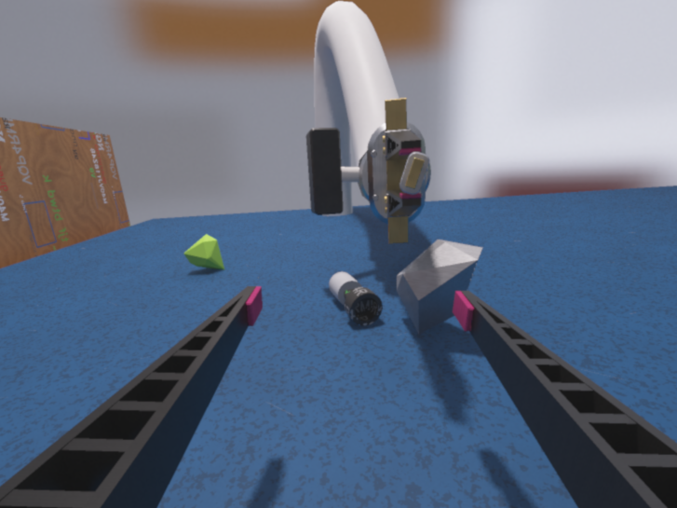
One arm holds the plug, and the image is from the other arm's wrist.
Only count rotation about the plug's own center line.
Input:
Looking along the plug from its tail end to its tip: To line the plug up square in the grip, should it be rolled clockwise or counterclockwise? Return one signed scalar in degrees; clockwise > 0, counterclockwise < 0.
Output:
19
